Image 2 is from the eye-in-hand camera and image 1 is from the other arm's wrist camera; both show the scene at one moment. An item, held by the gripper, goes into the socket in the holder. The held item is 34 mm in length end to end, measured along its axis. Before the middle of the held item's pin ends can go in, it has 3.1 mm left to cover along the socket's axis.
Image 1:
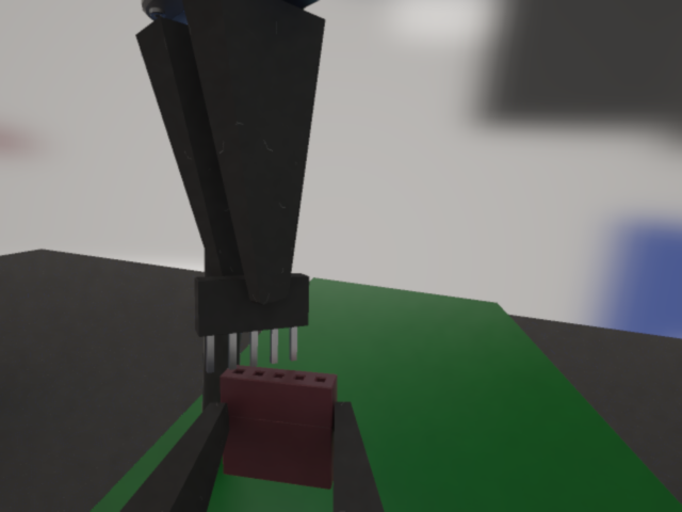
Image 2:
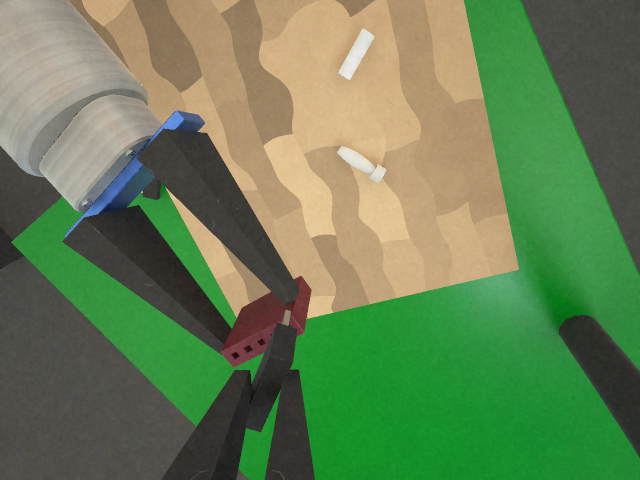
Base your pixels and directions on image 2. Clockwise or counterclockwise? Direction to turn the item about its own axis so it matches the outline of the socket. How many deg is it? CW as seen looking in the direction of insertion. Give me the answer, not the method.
clockwise, 37 degrees
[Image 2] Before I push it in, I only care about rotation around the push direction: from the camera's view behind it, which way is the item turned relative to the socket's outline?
Counterclockwise
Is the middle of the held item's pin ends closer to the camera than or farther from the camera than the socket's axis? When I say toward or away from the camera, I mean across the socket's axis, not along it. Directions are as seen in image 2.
closer
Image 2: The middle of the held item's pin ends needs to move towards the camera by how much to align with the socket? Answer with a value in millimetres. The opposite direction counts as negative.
-7.8
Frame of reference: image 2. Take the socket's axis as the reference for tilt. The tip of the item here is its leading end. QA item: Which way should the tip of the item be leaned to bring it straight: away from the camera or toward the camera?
The tip should be leaned 3° away from the camera.
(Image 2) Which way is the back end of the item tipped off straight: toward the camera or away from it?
The back end is tipped away from the camera.
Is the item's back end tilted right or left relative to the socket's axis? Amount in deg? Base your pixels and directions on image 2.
right, 3 degrees
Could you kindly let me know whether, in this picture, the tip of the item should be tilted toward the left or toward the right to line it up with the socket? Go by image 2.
The tip should be tilted toward the right.
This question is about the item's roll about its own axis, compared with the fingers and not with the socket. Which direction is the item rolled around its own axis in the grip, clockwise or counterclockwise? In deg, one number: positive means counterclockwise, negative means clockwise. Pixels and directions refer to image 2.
-22
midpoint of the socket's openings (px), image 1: (279, 375)
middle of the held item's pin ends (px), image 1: (253, 365)
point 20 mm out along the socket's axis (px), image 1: (278, 324)
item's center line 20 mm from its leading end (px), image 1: (253, 313)
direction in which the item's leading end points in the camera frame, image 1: [-0.03, 0.99, 0.11]
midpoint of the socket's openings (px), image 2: (261, 343)
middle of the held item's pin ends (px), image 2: (276, 338)
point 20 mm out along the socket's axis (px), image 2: (251, 371)
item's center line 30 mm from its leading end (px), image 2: (266, 388)
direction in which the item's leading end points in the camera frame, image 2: [0.05, -0.44, 0.90]
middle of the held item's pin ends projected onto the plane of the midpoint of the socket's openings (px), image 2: (277, 334)
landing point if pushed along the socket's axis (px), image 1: (253, 373)
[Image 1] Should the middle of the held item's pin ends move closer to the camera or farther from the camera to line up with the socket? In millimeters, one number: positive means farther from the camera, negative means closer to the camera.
-3.2
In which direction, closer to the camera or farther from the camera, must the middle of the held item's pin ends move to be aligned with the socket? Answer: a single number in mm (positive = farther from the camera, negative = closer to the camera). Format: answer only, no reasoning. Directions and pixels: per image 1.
-3.2
